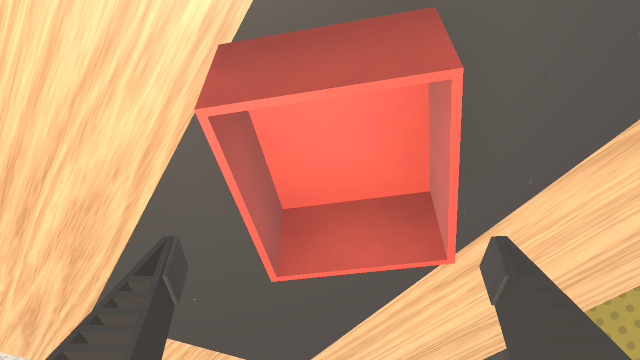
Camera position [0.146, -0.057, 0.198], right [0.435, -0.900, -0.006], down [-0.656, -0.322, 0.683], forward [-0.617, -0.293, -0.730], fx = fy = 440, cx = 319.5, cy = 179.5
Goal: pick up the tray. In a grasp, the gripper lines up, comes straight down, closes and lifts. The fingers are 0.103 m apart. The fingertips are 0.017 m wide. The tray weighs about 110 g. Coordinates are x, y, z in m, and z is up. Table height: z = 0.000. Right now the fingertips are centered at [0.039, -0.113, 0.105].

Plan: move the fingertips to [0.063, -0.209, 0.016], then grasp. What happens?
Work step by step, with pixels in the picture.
Open fingertips: [415, 139] and [614, 138]
Their height above the table: 0.016 m
Way in: clear.
The fingers overlap it by 0.039 m from their tips.
Width at the pads: 0.005 m
Once gripped, the pads press on it head-on.
Weight: about 110 g
Center of mass: [343, 152], 0.049 m horizontally from the middle of where it's gripped
The pads can hold that.
Answer: It's held firmly, and lifts cleanly.

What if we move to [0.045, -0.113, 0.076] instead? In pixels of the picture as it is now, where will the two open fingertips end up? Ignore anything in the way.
[205, 182] and [474, 181]

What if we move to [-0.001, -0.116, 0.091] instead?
[175, 277] and [418, 278]

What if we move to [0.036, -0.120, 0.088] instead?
[209, 224] and [480, 224]

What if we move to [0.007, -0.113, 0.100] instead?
[165, 286] and [425, 286]

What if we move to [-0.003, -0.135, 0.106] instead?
[211, 322] and [458, 323]

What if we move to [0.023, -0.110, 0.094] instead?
[170, 247] and [441, 247]

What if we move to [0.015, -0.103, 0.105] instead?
[139, 280] and [417, 280]

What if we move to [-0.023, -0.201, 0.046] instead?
[328, 270] and [504, 271]
